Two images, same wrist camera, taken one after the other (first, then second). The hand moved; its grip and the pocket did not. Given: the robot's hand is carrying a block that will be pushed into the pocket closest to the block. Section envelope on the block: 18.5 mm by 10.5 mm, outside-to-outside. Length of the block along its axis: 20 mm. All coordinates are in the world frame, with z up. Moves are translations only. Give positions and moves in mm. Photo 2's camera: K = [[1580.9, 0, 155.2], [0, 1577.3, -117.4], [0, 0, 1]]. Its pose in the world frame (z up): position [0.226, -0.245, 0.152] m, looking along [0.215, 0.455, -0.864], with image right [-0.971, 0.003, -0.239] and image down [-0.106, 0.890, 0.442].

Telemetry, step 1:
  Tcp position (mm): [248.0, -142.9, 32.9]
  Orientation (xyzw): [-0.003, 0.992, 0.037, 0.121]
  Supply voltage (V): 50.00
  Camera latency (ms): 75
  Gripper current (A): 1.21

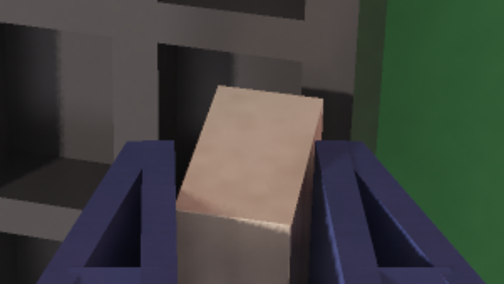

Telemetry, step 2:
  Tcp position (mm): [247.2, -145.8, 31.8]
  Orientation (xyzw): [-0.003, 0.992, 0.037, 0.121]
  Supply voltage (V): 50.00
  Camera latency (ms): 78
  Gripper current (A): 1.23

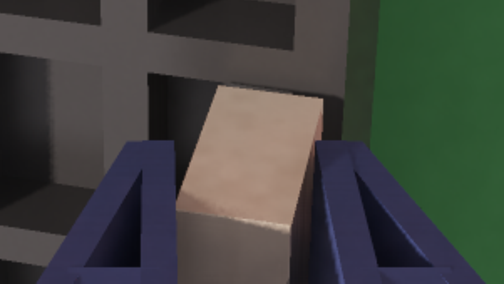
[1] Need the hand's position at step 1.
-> [248.0, -142.9, 32.9]
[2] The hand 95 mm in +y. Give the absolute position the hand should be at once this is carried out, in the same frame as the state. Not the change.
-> [247.2, -50.8, 31.8]
